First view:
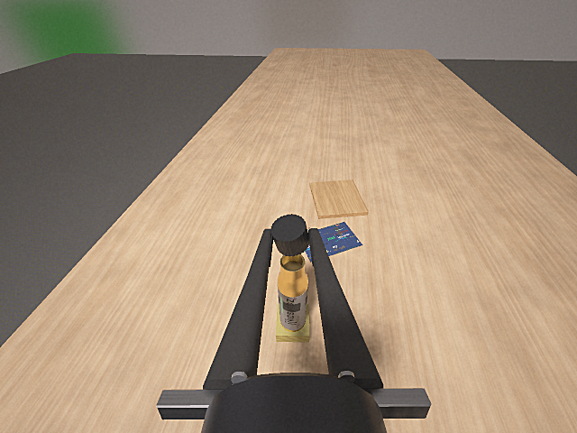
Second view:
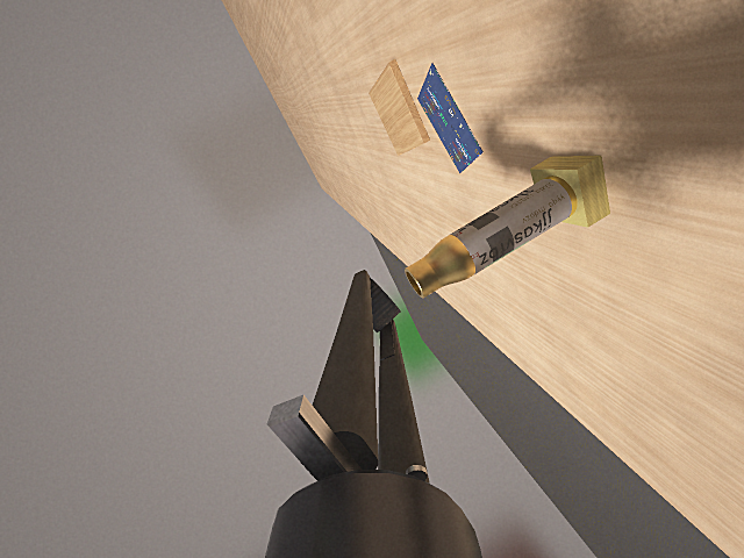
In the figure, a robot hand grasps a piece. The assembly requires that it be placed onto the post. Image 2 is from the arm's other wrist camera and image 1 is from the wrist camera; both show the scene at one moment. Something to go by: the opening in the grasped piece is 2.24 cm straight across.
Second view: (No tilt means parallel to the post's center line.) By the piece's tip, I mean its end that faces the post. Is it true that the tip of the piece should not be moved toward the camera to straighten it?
Yes
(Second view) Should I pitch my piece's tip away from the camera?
Yes.
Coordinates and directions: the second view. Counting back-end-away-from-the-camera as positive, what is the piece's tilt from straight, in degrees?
2 degrees
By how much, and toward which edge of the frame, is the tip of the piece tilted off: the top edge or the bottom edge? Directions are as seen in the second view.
11° toward the top edge
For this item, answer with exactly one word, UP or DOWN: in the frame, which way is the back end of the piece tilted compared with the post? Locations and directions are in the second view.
DOWN
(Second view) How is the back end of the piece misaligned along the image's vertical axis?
Tilted down
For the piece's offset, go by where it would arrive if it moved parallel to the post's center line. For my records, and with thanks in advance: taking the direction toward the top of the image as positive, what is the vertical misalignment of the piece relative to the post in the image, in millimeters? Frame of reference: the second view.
+2.8 mm
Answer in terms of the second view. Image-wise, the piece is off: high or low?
High
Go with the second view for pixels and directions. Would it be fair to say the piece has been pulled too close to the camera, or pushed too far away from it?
pushed
